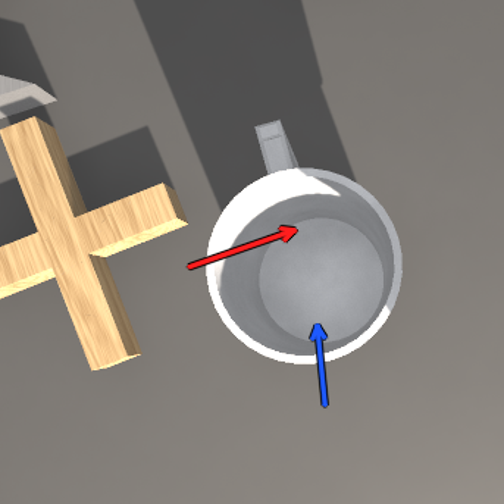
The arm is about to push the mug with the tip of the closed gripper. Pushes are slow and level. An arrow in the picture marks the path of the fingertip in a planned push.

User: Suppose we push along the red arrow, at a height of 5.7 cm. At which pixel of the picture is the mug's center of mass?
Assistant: (313, 264)

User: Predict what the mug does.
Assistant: It slides, and turns clockwise by about 35° (seen from above).
